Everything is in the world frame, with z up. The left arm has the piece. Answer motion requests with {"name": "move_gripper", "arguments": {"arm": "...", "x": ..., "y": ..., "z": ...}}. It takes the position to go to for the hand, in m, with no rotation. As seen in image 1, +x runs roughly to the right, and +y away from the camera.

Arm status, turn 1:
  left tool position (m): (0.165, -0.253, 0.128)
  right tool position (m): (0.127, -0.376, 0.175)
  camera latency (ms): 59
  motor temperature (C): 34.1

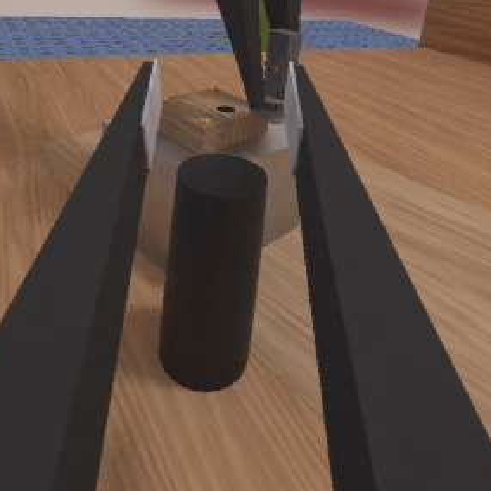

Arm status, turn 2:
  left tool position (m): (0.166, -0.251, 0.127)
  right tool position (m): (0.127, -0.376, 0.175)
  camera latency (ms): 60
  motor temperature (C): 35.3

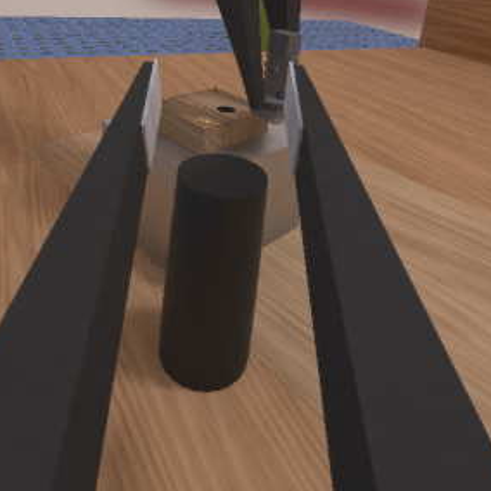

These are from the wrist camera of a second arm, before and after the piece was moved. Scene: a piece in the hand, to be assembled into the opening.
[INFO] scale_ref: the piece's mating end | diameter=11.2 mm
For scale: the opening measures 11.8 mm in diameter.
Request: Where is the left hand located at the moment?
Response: (0.166, -0.251, 0.127)
